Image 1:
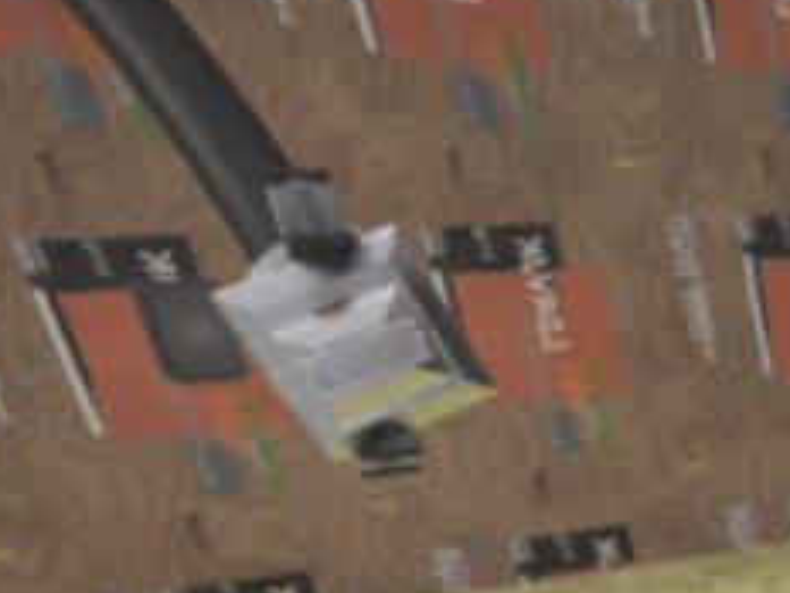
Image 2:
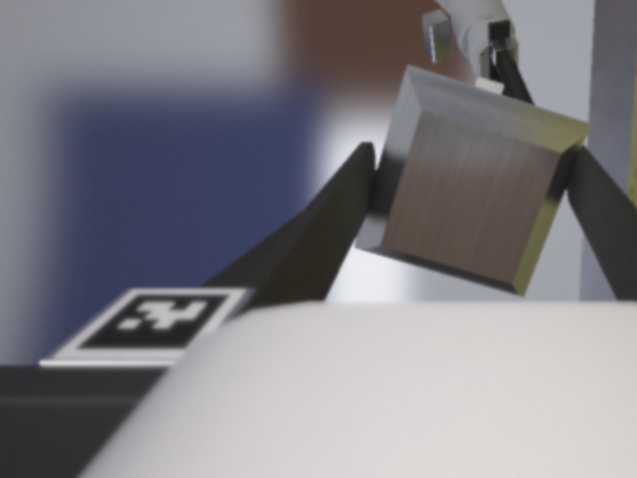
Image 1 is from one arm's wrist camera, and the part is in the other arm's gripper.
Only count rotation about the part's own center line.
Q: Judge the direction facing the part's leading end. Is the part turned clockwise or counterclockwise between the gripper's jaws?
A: Counterclockwise
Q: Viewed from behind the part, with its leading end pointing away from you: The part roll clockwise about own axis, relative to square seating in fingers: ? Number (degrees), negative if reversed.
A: +18
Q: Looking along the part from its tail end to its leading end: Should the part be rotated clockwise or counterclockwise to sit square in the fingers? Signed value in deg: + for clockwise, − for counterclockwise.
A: -18
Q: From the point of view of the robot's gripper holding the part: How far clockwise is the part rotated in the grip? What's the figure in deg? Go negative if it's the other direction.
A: +18
